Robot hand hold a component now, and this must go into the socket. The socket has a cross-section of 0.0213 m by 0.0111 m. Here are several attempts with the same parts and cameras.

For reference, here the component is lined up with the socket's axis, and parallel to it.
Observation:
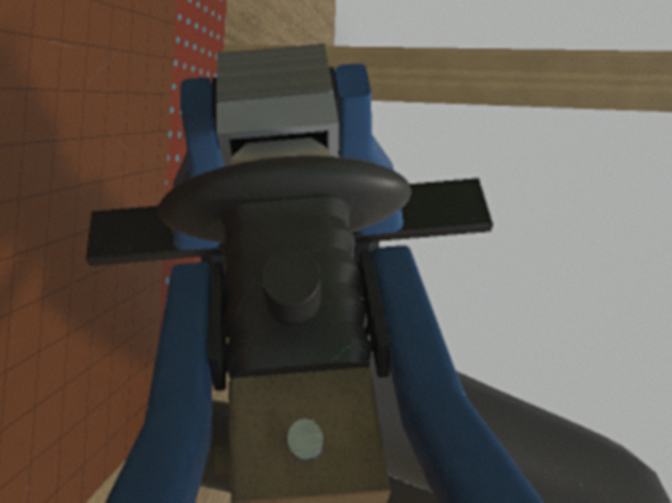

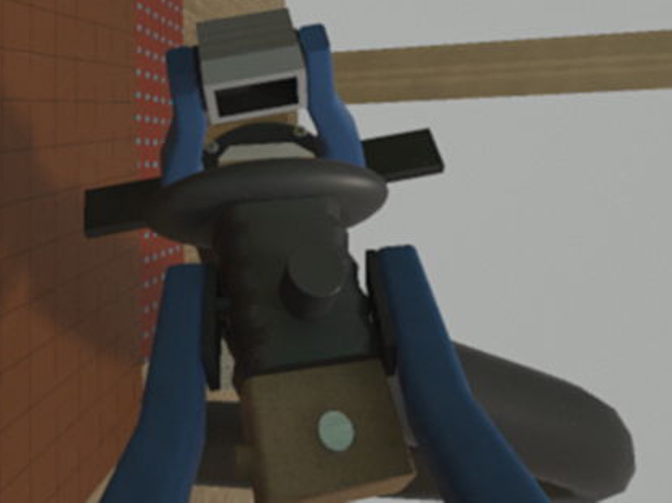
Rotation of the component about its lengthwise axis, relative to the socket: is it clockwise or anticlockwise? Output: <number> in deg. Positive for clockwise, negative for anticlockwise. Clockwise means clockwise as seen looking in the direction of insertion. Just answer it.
13.5
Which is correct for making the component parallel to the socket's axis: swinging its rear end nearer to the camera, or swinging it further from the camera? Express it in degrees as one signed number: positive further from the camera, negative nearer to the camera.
0.0

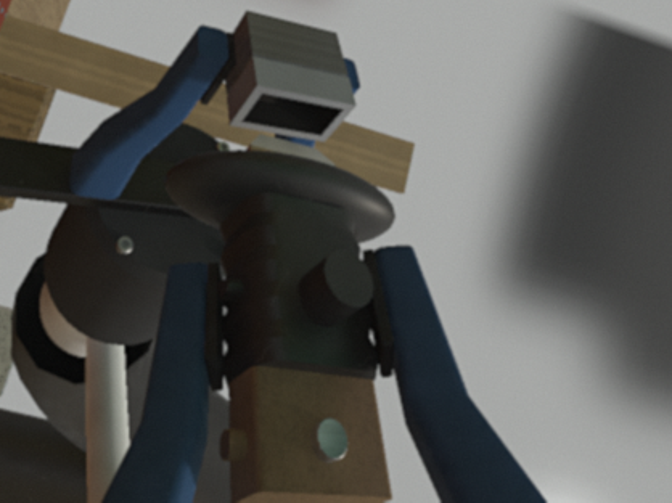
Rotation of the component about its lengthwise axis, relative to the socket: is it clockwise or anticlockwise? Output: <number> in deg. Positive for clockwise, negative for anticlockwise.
2.3
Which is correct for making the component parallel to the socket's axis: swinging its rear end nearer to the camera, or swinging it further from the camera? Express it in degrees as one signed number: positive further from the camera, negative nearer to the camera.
2.1
